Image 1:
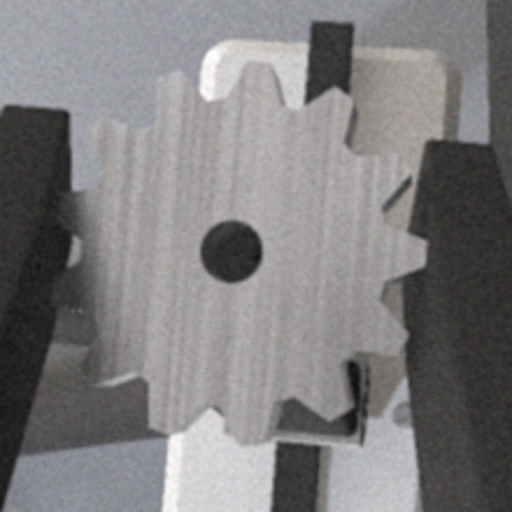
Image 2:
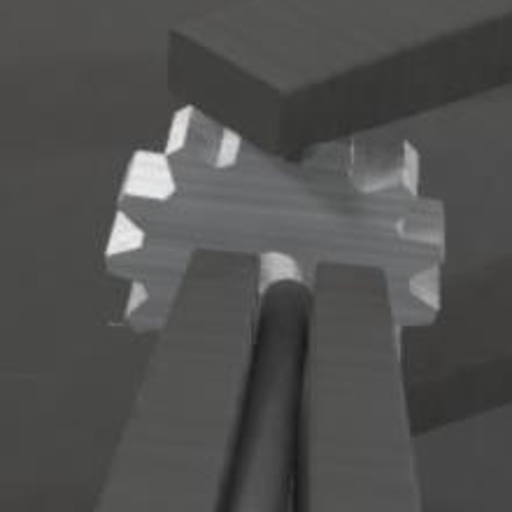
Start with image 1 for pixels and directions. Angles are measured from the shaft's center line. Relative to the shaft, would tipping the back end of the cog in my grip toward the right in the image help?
Yes
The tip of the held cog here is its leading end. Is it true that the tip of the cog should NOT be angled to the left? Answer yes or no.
no
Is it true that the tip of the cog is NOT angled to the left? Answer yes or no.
yes
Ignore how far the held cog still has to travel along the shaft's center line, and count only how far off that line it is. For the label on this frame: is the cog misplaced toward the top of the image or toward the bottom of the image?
Top
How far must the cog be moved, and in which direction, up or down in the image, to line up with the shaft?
2.2 mm down
